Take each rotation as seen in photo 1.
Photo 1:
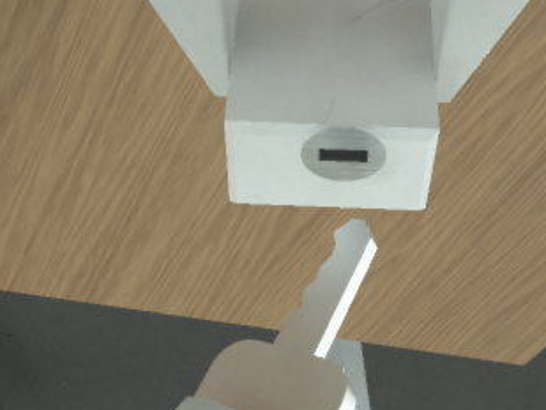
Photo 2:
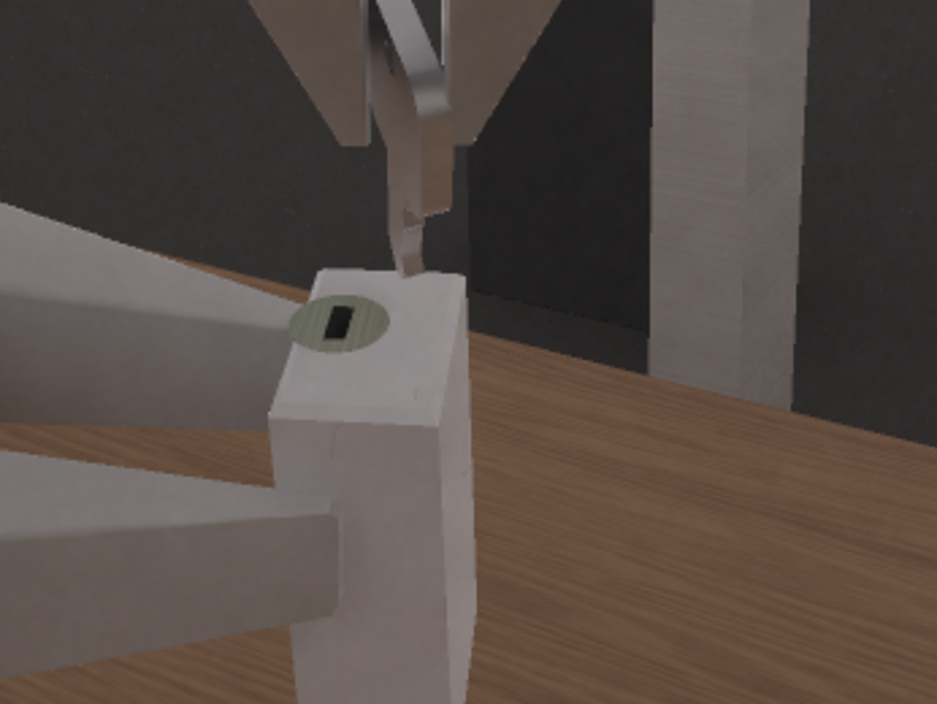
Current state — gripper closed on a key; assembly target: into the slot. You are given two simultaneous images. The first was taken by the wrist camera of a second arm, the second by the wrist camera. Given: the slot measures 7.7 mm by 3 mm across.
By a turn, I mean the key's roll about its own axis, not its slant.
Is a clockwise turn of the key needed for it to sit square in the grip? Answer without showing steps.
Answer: yes
